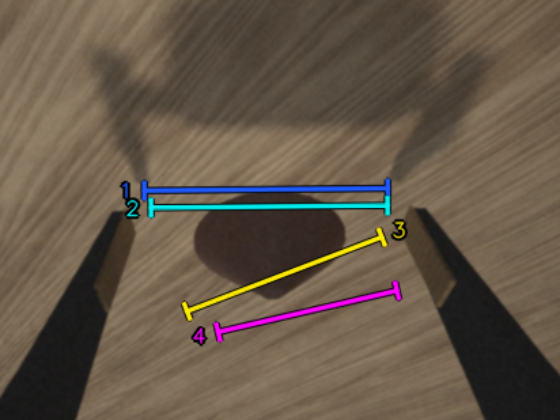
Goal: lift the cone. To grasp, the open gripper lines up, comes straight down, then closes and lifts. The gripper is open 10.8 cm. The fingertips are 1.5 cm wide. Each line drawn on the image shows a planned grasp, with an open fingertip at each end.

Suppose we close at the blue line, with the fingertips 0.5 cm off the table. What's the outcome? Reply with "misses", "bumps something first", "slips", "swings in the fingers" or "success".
misses
